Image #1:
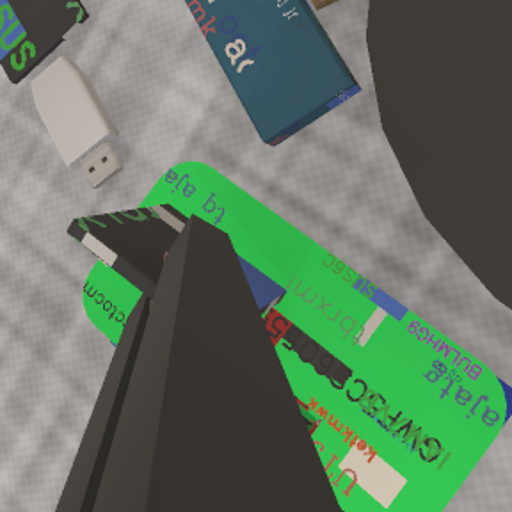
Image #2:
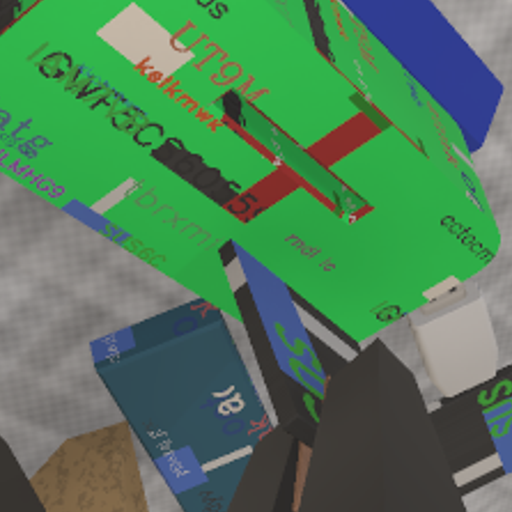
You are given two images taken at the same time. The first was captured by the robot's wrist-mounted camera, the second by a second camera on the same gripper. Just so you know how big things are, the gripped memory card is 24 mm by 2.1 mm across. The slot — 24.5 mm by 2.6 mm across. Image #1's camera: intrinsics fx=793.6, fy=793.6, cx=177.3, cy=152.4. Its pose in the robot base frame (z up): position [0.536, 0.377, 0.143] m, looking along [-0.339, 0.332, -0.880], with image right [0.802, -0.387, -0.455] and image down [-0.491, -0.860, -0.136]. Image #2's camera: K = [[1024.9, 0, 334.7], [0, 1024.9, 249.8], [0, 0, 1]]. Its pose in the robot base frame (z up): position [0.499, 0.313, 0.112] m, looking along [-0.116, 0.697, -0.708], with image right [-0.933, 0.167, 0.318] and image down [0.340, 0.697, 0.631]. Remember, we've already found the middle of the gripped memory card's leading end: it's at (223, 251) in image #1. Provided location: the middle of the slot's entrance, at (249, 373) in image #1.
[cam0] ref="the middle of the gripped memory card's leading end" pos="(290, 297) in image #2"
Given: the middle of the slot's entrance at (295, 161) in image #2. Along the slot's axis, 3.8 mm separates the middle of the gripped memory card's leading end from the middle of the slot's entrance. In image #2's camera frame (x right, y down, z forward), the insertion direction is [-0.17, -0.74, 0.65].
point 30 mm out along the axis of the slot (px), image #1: (183, 363)
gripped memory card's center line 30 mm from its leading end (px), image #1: (146, 279)
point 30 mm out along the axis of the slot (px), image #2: (344, 383)
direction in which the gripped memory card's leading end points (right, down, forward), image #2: [-0.27, -0.51, 0.81]
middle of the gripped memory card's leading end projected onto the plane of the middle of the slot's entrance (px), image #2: (286, 274)
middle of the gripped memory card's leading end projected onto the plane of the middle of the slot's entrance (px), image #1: (230, 255)
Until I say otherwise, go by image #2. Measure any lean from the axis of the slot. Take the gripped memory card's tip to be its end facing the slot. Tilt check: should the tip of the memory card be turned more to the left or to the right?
right
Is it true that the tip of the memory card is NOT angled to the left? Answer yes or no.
no
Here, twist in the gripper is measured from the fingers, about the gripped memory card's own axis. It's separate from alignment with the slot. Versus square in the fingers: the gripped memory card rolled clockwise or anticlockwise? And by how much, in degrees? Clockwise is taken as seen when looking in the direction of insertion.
0°
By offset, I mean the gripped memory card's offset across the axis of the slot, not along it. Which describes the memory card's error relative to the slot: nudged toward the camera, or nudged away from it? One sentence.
It's nudged away from the camera.
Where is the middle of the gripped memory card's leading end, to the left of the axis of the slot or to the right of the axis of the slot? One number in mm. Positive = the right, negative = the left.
-3.7
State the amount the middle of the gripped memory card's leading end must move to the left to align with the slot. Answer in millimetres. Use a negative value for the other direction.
-3.7
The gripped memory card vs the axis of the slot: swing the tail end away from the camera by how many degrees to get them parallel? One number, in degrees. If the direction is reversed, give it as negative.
15
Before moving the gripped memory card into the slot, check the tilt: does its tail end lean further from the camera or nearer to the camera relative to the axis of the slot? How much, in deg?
nearer, 15°
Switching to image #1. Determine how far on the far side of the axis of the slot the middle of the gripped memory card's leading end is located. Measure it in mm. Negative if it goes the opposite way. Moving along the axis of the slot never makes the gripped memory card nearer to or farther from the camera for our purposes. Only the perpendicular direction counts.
9.8
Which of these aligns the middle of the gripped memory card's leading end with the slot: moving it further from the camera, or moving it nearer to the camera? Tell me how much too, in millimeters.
nearer, 9.8 mm
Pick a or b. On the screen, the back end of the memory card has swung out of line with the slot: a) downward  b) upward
a
